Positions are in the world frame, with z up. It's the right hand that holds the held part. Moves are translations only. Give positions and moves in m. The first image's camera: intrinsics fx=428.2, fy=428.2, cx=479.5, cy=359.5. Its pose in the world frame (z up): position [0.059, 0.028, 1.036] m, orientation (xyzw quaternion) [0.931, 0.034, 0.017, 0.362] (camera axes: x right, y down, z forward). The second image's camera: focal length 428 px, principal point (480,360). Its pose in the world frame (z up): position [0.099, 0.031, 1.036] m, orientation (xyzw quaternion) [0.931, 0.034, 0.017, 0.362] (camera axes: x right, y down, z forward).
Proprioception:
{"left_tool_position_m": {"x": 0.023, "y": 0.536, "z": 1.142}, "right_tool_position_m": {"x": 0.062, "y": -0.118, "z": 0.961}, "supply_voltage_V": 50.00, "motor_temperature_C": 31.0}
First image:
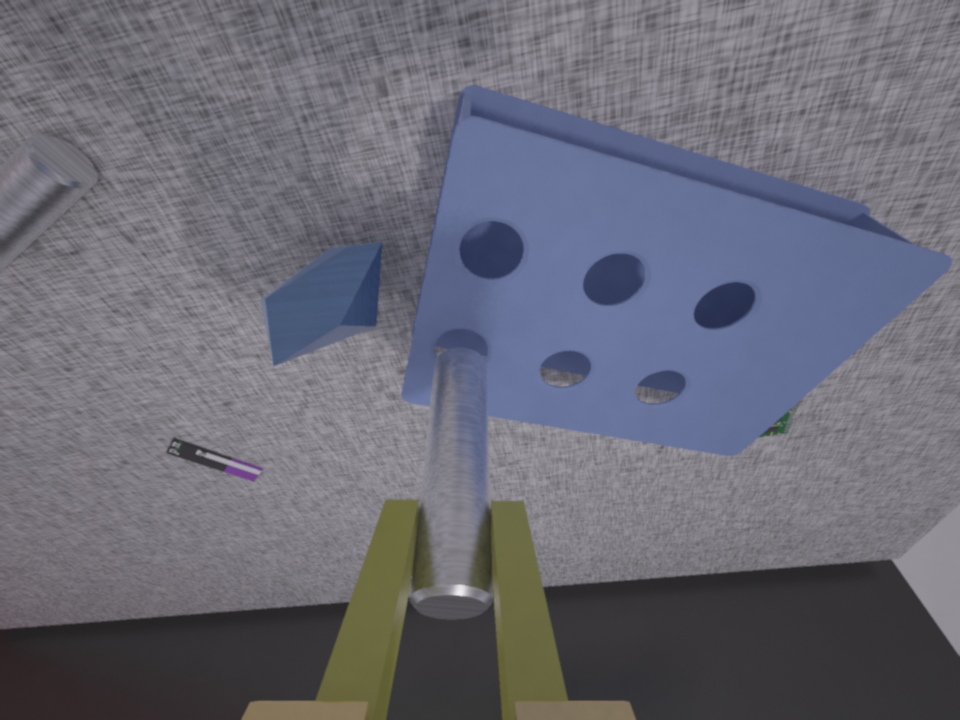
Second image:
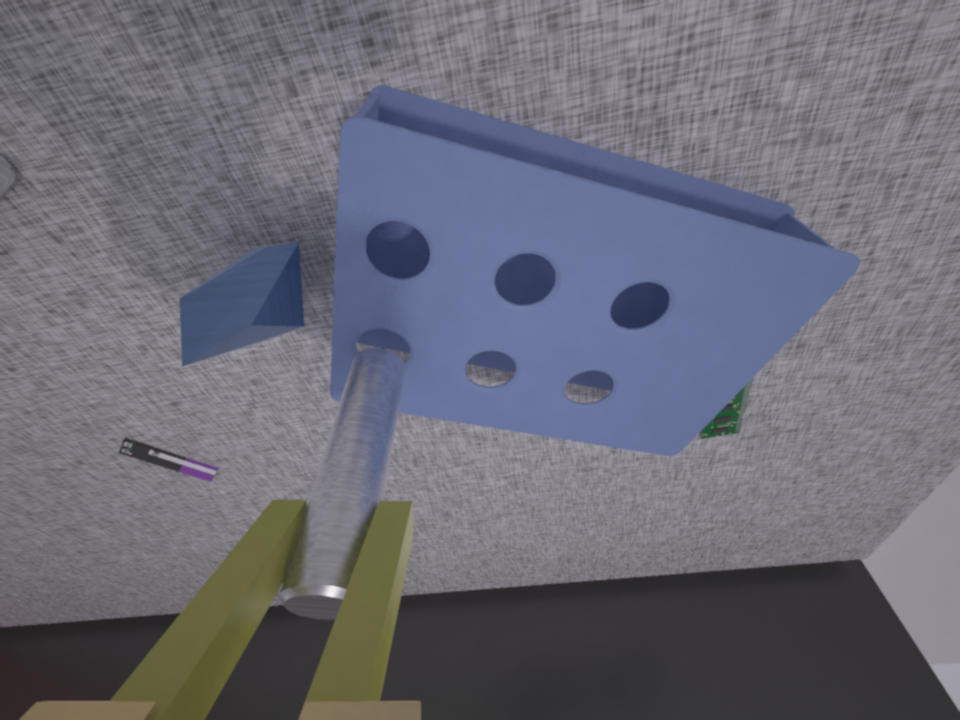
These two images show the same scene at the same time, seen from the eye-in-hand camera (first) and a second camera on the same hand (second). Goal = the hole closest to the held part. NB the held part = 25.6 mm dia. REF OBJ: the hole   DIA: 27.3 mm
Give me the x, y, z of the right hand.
{"x": 0.062, "y": -0.118, "z": 0.961}
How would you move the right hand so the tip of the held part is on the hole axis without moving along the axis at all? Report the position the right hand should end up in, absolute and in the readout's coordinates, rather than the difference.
{"x": 0.062, "y": -0.118, "z": 0.961}
